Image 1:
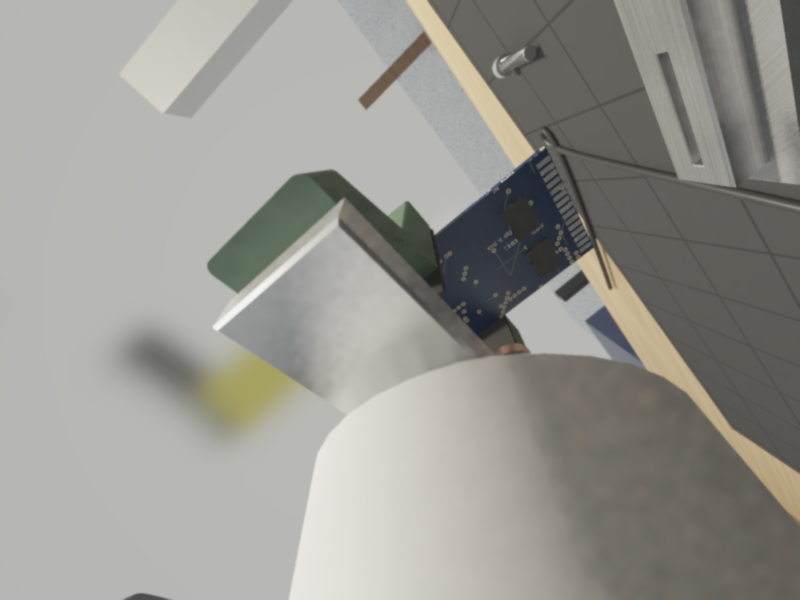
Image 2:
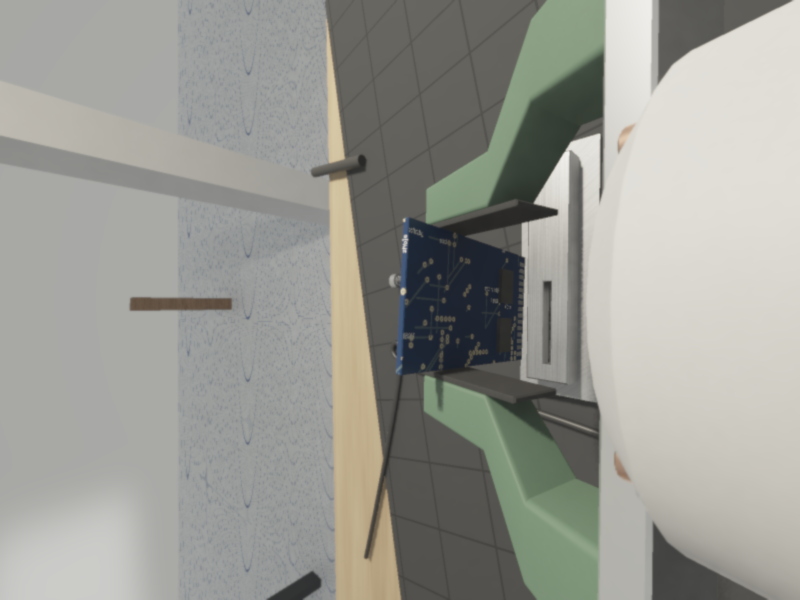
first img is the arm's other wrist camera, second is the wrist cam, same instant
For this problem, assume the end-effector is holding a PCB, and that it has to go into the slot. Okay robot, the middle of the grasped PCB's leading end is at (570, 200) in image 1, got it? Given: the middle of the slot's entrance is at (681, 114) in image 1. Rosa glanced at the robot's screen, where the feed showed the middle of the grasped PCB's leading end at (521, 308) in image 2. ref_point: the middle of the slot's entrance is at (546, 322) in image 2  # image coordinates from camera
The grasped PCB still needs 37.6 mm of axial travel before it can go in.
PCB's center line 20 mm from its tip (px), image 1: (507, 250)
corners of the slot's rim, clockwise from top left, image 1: (655, 55), (667, 52), (703, 166), (692, 165)
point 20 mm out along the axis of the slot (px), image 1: (617, 168)
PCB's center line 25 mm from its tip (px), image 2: (480, 303)
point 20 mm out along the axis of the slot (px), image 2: (525, 324)
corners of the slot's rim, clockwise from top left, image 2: (543, 281), (551, 281), (550, 365), (542, 363)
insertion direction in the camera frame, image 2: [0.70, 0.01, 0.71]
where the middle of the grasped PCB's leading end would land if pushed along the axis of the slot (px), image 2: (563, 307)
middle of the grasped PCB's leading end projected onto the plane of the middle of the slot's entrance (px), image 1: (698, 90)
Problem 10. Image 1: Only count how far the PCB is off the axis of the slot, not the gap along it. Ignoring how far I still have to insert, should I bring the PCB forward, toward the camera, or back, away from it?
I should bring it back.
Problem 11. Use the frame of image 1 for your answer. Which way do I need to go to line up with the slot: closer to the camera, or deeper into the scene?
Deeper into the scene.
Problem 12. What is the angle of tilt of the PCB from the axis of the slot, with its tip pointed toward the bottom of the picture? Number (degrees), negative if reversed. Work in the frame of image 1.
+3
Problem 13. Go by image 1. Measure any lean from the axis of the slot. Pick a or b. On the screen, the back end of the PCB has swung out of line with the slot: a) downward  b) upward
b
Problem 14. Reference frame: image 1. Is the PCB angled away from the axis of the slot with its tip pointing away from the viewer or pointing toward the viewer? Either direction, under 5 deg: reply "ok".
ok
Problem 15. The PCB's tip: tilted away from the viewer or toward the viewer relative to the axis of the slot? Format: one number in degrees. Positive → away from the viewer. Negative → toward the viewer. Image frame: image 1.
+2
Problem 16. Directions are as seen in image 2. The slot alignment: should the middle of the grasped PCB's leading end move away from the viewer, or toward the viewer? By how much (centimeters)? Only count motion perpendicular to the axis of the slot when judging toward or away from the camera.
0.7 cm away
